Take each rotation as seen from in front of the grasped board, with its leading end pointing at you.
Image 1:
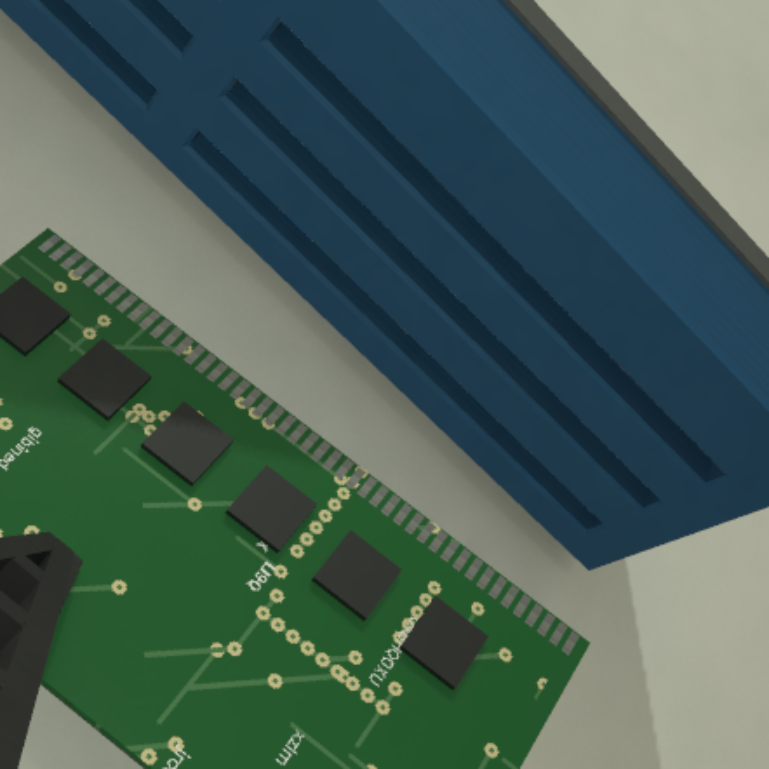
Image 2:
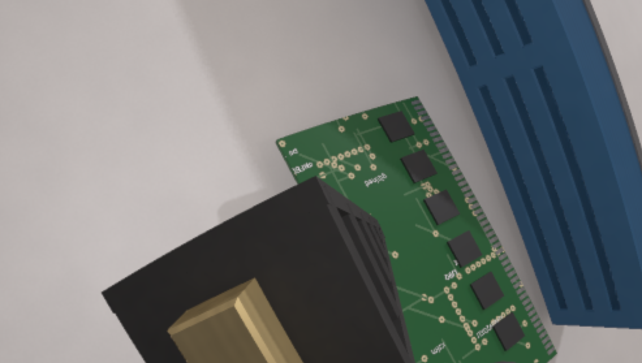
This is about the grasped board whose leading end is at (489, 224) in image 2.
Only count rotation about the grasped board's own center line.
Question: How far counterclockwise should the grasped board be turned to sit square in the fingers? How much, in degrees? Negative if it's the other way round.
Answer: +16
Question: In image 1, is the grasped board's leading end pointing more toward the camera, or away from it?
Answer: Away
